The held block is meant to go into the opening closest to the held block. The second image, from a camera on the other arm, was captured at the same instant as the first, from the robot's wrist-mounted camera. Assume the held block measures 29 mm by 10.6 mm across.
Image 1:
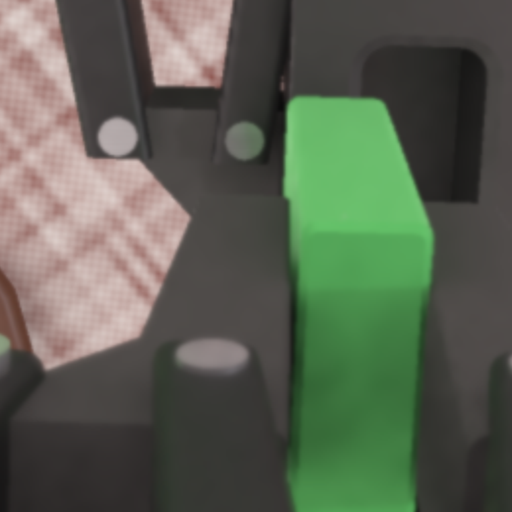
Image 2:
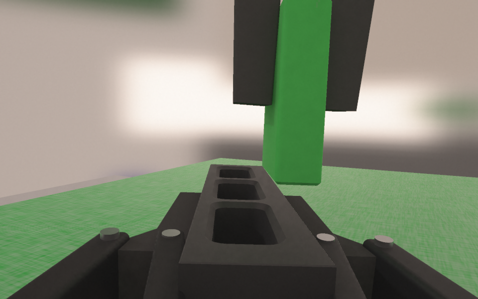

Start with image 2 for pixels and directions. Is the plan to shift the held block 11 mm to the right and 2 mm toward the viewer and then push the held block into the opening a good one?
Not yet. That move goes the wrong way. Move the held block 11 mm to the left and 2 mm toward the viewer. Then guide it straight in.

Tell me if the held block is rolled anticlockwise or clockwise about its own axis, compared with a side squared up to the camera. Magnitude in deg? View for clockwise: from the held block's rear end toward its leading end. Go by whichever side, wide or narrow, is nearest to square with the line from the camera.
10° anticlockwise
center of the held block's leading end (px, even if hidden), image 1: (330, 223)
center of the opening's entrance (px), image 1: (419, 186)
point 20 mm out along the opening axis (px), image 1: (442, 243)
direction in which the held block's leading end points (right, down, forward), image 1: [-0.06, -0.22, 0.97]
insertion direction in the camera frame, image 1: [-0.06, -0.21, 0.98]
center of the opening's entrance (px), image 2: (242, 218)
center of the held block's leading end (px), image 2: (287, 175)
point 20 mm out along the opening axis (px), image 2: (246, 142)
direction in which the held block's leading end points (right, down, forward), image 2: [-0.04, 1.00, 0.08]
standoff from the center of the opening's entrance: 12 mm
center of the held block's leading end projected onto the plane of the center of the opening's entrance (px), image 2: (284, 219)
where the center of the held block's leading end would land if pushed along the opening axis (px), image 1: (325, 191)
